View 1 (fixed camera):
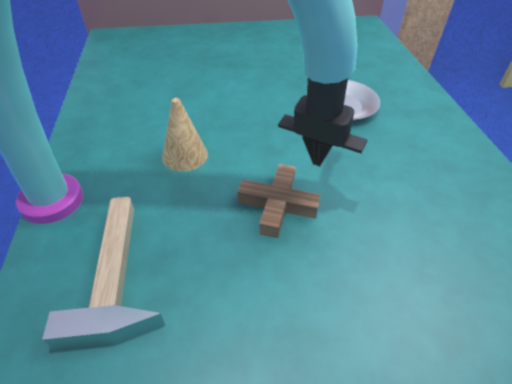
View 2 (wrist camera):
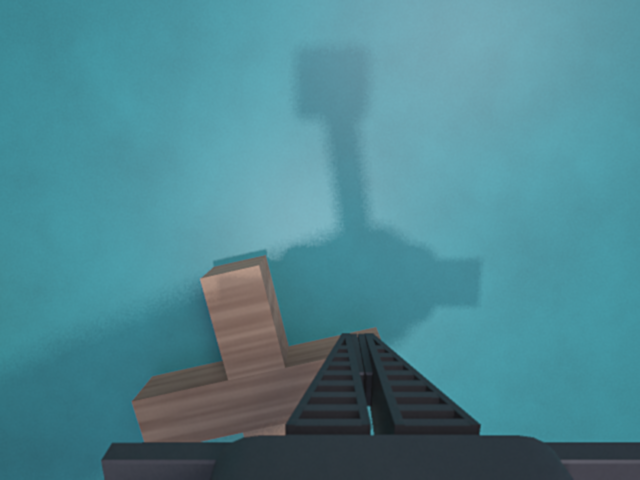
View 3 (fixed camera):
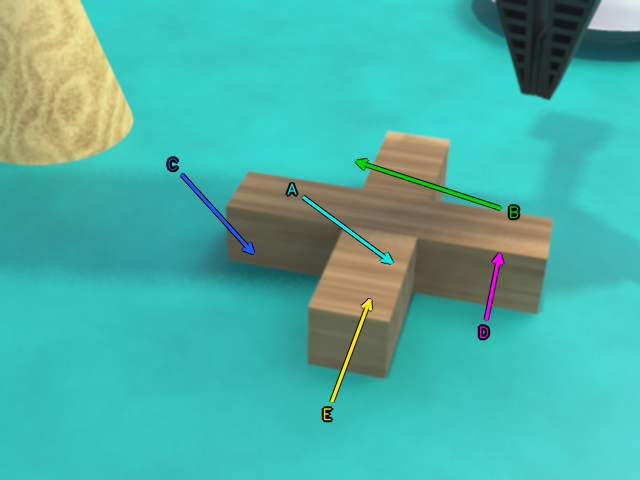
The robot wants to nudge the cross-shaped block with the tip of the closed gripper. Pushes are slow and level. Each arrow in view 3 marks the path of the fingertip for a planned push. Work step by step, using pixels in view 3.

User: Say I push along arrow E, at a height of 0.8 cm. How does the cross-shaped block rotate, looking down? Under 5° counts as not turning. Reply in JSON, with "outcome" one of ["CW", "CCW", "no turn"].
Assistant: Center of mass: (386, 239)
Path: (332, 401) to (369, 300)
Looking along the push, its line passes 0.1 cm right of the center of mass.
That leaves almost no lever to turn it.
Answer: {"outcome": "no turn"}
